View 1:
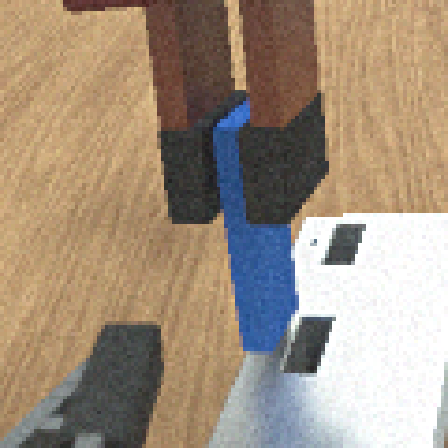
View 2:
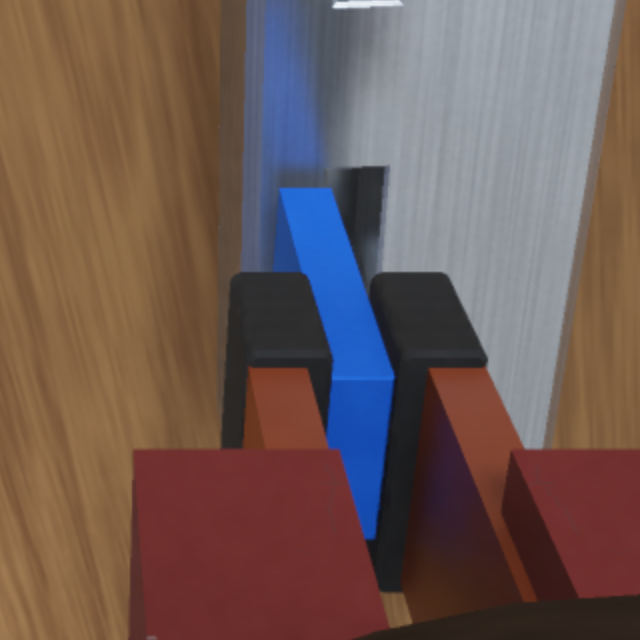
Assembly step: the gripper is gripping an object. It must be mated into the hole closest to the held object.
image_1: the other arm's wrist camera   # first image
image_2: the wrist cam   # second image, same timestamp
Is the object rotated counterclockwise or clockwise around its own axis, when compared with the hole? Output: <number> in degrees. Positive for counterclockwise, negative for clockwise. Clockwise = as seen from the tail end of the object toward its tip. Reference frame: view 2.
-3

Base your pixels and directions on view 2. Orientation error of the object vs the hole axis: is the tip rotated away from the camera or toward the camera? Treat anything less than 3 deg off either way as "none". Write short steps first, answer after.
Tip at (298, 258)
30 mm back along its center line: (336, 397)
If it were straight, that would be at (334, 421)
The difference has a component of 22.3 px toward the camera
At about 8.04 px/mm, that's 22.3 / 8.04 = 2.8 mm
Its tail end leans asin(2.8 / 30) = 5° that way, so its tip points away from the camera
Final answer: Away

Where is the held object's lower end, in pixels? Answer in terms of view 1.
(271, 329)

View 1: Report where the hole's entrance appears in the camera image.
(308, 343)

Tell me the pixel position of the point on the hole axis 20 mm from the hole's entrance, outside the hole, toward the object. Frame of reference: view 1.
(295, 248)

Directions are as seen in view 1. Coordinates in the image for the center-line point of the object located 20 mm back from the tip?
(259, 228)

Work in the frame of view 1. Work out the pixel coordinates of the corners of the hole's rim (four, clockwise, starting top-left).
(301, 316), (334, 316), (315, 373), (280, 372)

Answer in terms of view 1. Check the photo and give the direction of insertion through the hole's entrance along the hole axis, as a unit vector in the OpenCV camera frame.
[0.11, 0.83, 0.55]

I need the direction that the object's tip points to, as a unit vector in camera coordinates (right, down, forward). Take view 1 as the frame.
[0.09, 0.88, 0.47]

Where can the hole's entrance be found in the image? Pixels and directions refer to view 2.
(352, 240)

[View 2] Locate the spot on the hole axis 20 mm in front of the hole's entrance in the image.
(379, 340)

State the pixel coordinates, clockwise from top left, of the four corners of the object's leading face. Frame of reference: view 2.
(278, 186), (330, 187), (317, 326), (268, 326)

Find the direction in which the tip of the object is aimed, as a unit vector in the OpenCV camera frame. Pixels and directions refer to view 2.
[0.01, -0.49, 0.87]

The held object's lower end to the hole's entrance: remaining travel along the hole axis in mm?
3.1 mm

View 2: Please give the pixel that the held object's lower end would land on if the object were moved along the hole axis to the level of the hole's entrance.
(295, 244)

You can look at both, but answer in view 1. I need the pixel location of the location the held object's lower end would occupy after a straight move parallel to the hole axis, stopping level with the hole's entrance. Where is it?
(274, 343)

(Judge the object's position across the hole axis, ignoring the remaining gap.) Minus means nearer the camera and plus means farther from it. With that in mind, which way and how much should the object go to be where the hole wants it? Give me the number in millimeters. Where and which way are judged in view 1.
-1.7 mm

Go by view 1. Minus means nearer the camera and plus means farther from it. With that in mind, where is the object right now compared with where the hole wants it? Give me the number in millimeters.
+1.7 mm
